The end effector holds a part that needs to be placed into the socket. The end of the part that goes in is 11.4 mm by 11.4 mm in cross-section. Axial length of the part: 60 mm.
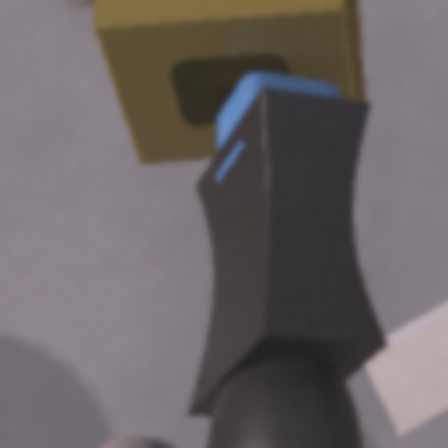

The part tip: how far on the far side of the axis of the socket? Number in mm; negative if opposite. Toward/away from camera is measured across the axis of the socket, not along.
+1

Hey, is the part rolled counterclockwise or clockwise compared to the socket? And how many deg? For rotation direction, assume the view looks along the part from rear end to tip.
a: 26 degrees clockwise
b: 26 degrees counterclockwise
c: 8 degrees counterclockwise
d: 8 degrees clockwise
a

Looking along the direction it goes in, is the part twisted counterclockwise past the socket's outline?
No.

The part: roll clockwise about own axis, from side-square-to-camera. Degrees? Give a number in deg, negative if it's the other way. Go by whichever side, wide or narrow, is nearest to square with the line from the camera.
+21

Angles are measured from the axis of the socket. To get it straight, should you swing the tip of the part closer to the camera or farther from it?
farther

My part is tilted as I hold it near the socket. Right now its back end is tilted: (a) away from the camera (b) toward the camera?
a

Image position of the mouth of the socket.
[234, 92]

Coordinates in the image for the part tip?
[279, 102]

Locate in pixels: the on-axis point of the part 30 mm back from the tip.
[283, 378]

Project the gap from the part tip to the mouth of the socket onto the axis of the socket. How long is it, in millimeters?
1 mm

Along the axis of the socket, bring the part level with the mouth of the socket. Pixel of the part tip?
[279, 95]
